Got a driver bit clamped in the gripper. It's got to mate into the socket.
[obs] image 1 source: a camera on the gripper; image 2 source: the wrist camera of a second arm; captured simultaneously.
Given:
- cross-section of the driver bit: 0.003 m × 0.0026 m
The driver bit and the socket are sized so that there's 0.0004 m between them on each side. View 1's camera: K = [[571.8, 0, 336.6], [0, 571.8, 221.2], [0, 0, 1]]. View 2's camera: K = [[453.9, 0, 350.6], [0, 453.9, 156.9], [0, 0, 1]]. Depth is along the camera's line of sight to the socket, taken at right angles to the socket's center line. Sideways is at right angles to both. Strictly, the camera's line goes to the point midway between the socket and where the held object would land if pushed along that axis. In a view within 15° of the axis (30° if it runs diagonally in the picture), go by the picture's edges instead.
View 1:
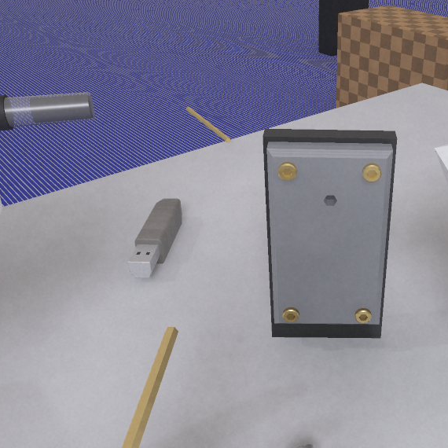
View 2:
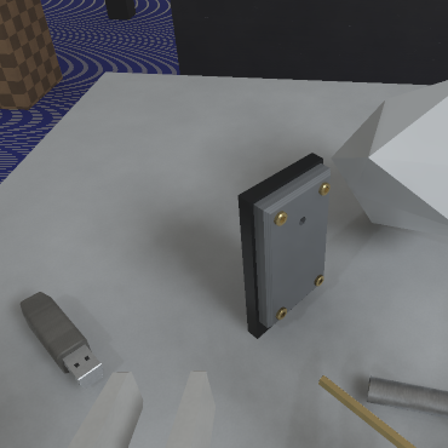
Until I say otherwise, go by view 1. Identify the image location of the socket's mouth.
(330, 200)
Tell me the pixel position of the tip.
(172, 330)
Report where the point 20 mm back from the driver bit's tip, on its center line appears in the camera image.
(147, 398)
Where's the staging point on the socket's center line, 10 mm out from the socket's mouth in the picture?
(330, 219)
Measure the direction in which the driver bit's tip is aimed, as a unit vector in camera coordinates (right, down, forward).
[-0.02, -0.49, 0.87]
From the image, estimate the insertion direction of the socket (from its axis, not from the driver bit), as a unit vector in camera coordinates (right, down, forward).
[-0.01, -0.51, 0.86]
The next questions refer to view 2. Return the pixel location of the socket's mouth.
(302, 221)
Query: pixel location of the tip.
(321, 379)
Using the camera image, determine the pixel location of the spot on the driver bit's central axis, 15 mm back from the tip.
(364, 413)
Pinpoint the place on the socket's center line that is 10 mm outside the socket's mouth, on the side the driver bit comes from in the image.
(323, 234)
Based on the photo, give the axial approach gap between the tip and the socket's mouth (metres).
0.0403
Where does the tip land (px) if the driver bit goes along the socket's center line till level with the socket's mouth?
(226, 301)
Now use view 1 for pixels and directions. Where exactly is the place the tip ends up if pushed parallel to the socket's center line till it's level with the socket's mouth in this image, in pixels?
(205, 235)
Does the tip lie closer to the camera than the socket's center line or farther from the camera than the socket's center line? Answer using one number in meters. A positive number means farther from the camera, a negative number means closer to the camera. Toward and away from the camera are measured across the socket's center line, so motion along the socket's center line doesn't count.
+0.0183
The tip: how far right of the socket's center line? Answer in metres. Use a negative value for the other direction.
-0.0323
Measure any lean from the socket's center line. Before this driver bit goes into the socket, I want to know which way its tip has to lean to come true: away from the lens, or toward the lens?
Toward the lens
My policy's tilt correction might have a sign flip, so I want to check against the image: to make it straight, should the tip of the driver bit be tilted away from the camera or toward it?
The tip should be tilted toward the camera.
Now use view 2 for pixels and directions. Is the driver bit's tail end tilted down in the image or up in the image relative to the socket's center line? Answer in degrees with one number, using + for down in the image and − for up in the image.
-1.1
